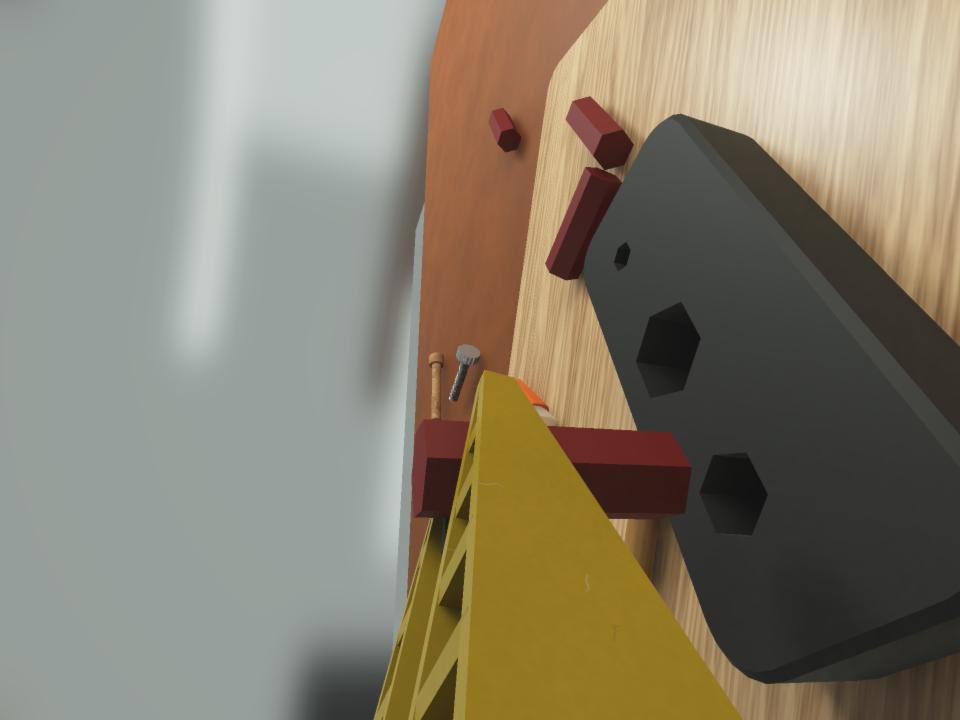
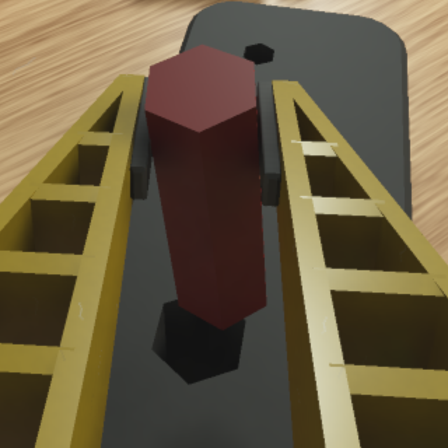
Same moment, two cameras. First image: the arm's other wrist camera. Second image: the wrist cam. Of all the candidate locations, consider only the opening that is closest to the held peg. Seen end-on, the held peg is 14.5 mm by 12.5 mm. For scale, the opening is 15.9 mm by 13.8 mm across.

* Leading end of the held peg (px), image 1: (664,476)
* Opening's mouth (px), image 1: (731,493)
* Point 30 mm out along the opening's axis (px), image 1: (576,480)
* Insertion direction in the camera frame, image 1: [0.95, 0.14, 0.28]
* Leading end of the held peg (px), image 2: (222,282)
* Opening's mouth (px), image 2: (199,334)
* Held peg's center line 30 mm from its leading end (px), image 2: (207,143)
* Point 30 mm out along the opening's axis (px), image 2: (197,216)
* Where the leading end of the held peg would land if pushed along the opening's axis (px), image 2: (221,340)
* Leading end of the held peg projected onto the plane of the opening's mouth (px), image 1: (744,483)

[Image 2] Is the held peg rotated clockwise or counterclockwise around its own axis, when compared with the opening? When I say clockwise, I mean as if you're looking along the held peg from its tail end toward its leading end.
Counterclockwise

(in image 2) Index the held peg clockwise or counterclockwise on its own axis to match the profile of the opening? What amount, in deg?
Clockwise, 10°

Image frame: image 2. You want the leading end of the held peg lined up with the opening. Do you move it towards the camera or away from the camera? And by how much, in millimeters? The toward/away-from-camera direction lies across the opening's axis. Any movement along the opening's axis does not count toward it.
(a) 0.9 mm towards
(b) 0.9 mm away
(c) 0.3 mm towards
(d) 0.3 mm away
b

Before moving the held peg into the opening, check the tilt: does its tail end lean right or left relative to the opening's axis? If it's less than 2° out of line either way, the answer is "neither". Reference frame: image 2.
Left
